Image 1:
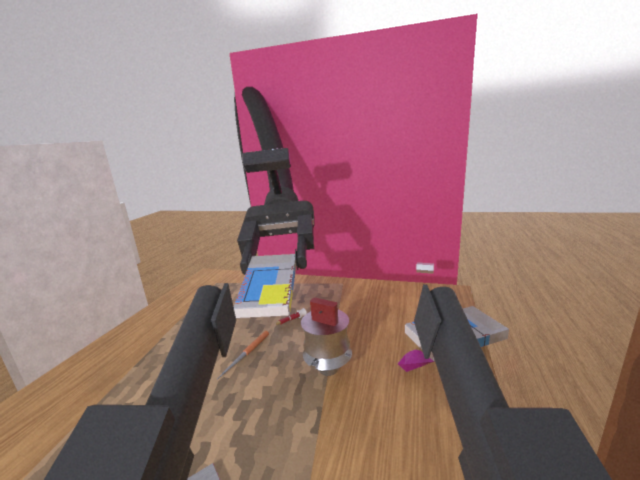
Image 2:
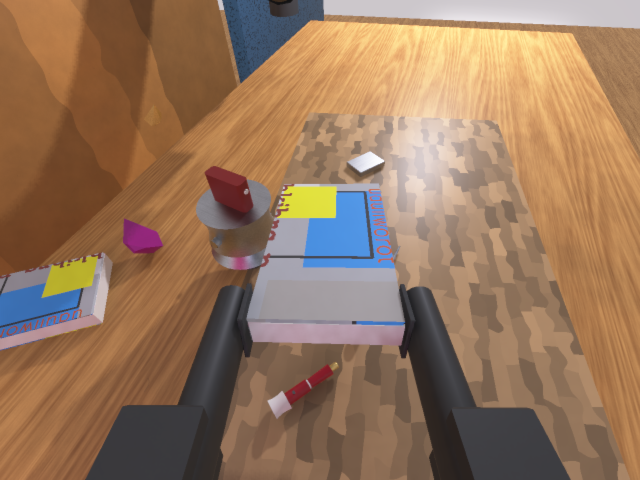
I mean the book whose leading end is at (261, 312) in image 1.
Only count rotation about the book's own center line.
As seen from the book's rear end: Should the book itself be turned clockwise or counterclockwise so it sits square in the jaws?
clockwise
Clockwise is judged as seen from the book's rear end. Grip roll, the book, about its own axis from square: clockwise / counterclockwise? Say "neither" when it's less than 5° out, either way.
neither
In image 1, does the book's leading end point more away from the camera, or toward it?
toward
